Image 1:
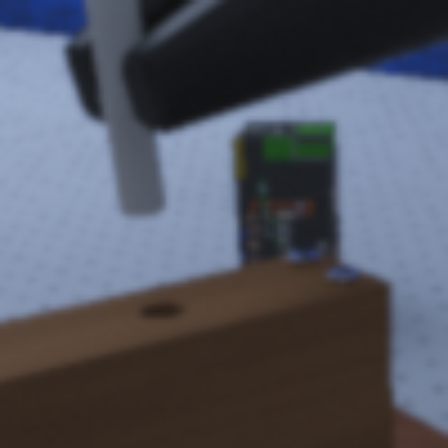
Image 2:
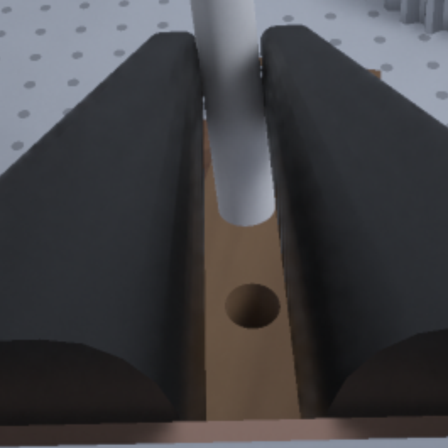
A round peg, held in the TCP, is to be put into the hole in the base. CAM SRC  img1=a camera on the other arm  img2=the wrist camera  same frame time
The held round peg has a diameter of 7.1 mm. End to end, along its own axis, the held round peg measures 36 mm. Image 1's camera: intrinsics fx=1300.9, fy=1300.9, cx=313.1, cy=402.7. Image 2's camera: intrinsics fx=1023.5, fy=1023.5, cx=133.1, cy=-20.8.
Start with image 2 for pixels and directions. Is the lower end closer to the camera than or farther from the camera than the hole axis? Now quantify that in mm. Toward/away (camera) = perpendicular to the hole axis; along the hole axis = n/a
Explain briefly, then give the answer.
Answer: Image 2: lower end at (246, 206), hole at (252, 305)
Image 1: lower end at (143, 208), hole at (162, 310)
Let g be the gap along the axis, d the offset away from image 2's camera, and s the offset to the right in image 2
s ≈ 0.0 mm
In image 2 it looks 11.8 mm out along the axis: 0.62 g + 0.79 d = 11.8
In image 1 it looks 15.5 mm out along the axis: 0.94 g - 0.21 d + 0.26 s = 15.5
Solving: g = 16.9 mm, d = 1.7 mm
Answer: Farther, 1.7 mm

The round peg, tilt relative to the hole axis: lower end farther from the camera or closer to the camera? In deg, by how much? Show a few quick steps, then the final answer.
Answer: Lower end at (246, 206)
20 mm back along its center line: (230, 73)
If it were straight, that would be at (239, 84)
The difference has a component of 12.4 px farther from the camera
At about 5.56 px/mm, that's 12.4 / 5.56 = 2.2 mm
Its upper end leans asin(2.2 / 20) = 6° that way, so its lower end points closer to the camera
Answer: Closer, 6°

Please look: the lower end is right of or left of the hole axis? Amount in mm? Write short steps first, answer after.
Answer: Lower end at (246, 206), hole at (252, 305)
Gap along the axis ≈ 16.8 mm
Pushed straight in, it lands at (251, 294)
Its miss has a component of 0.1 px left
Scale that way ≈ 7.5 px/mm
Offset = 0.1 / 7.5 = 0.0 mm
Answer: 0.0 mm

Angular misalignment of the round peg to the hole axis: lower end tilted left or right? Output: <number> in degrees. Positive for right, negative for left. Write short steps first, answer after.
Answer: Lower end at (246, 206)
20 mm back along its center line: (230, 73)
If it were straight, that would be at (239, 84)
The difference has a component of 8.5 px left
At about 8.68 px/mm, that's 8.5 / 8.68 = 1.0 mm
Its upper end leans asin(1.0 / 20) = 3° that way, so its lower end points right
Answer: 3
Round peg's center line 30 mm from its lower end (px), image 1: (112, 6)
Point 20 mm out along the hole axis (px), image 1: (150, 185)
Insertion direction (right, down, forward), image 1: [0.04, 0.91, 0.40]
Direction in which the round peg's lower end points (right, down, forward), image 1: [0.08, 0.86, 0.50]
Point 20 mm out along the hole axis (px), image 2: (246, 199)
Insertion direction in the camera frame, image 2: [0.10, 0.82, 0.56]
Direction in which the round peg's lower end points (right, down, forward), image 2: [0.14, 0.88, 0.45]
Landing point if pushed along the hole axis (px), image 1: (153, 314)

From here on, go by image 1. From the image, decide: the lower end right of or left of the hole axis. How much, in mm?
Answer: Left, 1.4 mm

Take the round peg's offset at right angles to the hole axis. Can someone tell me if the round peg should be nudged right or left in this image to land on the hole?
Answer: It should be nudged right.
